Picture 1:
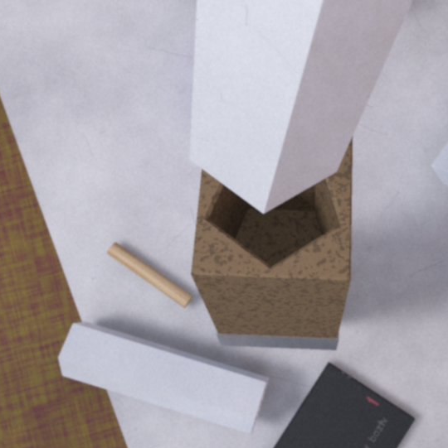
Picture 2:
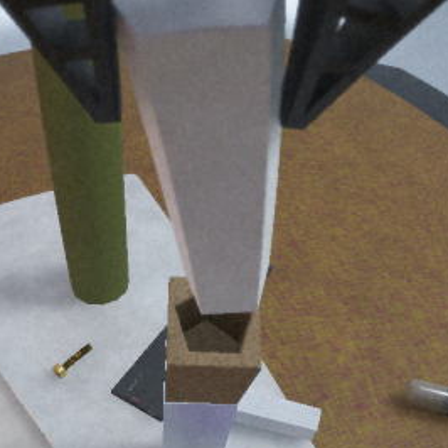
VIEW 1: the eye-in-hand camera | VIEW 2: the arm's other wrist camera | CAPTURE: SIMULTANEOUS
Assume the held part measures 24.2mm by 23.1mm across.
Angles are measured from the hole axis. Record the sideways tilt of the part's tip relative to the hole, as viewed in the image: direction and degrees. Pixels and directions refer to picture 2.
Right, 8°
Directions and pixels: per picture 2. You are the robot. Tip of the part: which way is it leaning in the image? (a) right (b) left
a
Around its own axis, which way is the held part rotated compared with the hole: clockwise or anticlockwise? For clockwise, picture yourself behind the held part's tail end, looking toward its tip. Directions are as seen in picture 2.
anticlockwise
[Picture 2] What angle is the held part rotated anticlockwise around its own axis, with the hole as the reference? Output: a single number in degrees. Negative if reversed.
2
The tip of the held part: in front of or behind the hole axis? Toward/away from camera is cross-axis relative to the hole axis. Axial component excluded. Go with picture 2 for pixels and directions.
behind
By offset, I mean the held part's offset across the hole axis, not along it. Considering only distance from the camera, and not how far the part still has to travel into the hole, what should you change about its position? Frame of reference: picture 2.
Move it closer to the camera
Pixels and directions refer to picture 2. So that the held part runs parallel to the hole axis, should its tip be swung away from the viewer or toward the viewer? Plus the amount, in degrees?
5 degrees toward
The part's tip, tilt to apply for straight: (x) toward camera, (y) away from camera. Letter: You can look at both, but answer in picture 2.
x
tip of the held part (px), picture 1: x=264, y=146
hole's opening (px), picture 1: x=275, y=200
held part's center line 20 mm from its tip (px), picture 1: x=281, y=71
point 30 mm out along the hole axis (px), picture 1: x=269, y=121
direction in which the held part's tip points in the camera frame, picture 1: [-0.17, 0.40, 0.90]
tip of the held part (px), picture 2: x=227, y=279
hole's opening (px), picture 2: x=214, y=319
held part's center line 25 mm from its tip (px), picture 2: x=223, y=230
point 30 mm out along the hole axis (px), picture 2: x=226, y=272
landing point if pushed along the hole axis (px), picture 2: x=217, y=316
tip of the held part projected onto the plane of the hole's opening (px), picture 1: x=270, y=206
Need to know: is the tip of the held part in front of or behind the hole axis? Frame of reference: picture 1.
in front
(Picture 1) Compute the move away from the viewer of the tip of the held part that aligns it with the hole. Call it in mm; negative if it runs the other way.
1.2
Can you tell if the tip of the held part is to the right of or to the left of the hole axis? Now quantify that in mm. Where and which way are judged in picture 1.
1.1 mm left
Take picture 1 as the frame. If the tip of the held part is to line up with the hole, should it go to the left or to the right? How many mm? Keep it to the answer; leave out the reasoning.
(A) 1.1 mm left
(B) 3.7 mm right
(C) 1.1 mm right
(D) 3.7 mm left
C
